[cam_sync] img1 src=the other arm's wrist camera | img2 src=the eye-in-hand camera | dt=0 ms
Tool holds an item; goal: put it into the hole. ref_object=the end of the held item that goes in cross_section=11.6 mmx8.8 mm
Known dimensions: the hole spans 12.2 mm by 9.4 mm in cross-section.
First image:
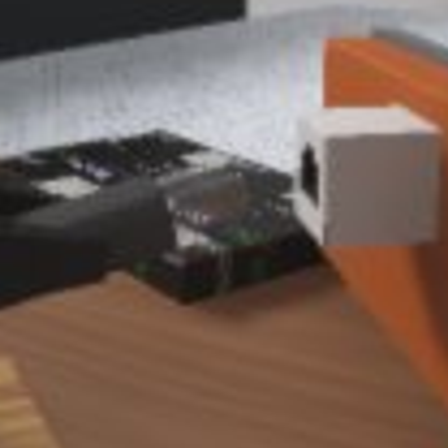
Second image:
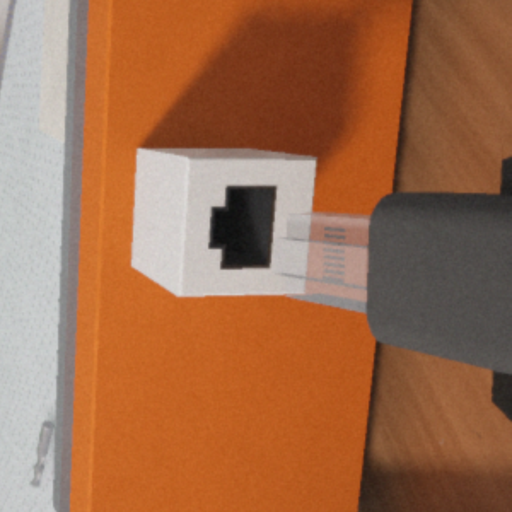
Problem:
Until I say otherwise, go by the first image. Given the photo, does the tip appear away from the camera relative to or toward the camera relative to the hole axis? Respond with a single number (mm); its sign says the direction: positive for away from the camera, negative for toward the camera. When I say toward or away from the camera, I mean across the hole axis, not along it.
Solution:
+2
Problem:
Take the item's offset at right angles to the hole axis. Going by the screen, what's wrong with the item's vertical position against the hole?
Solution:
It's low
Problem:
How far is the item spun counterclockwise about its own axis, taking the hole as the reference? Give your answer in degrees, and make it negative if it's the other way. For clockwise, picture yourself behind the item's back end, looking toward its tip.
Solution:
0.0
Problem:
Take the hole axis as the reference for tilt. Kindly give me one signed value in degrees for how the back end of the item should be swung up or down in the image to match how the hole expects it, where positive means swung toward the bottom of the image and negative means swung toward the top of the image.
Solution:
-15.4°
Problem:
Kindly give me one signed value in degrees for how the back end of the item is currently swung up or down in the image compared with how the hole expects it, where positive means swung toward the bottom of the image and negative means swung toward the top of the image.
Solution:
+15.4°
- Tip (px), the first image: (238, 184)
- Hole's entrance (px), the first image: (309, 177)
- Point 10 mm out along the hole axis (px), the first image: (258, 180)
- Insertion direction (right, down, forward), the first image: [0.96, -0.04, 0.28]
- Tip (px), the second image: (303, 253)
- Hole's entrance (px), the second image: (248, 227)
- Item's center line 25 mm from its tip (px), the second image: (485, 278)
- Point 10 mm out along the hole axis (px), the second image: (282, 239)
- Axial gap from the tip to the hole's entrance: 14 mm
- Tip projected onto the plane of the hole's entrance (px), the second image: (254, 236)
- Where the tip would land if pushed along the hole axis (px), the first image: (307, 180)
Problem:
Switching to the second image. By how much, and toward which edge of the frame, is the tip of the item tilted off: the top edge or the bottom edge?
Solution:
9.6° toward the bottom edge
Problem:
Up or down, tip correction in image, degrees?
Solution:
Up 9.6°
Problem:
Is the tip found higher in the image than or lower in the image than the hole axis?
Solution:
Lower
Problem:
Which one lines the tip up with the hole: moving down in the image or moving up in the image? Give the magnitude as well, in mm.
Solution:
Up, 1 mm
